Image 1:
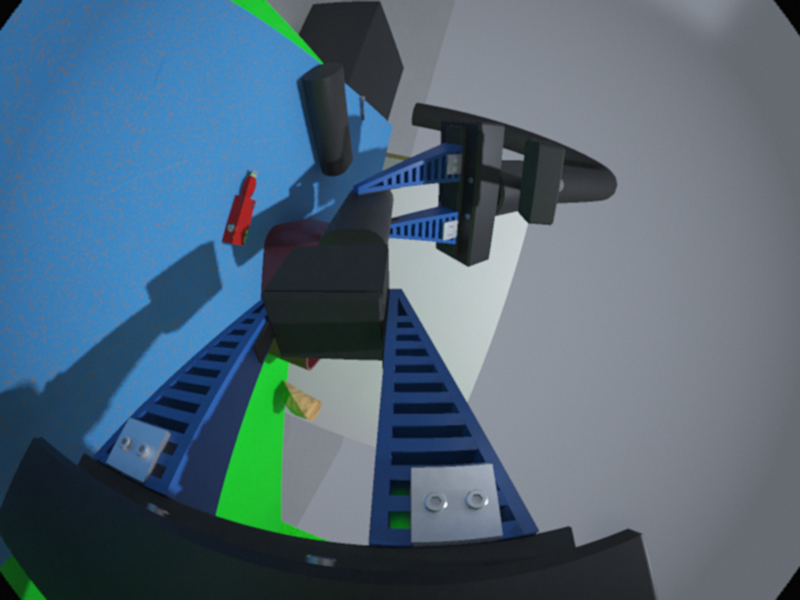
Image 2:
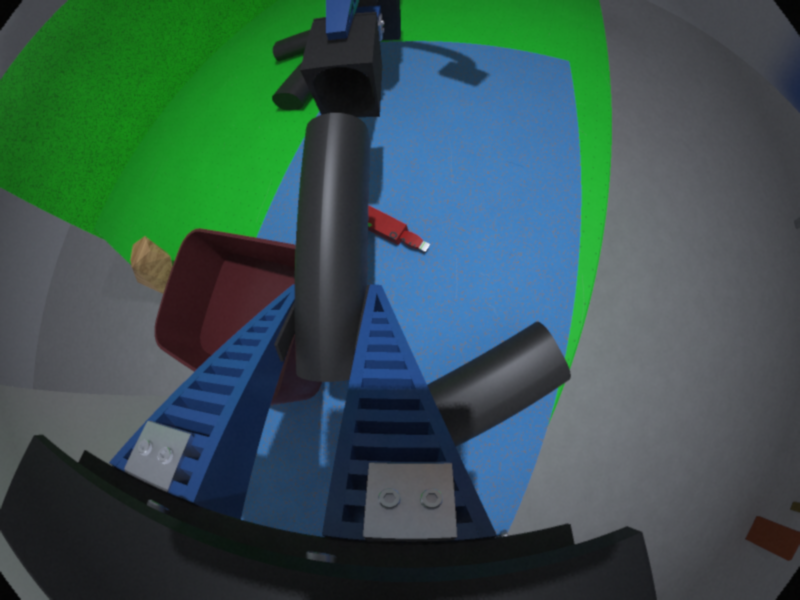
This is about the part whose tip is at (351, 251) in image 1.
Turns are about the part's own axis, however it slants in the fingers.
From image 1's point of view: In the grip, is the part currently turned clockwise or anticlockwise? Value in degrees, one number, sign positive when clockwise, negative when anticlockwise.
0
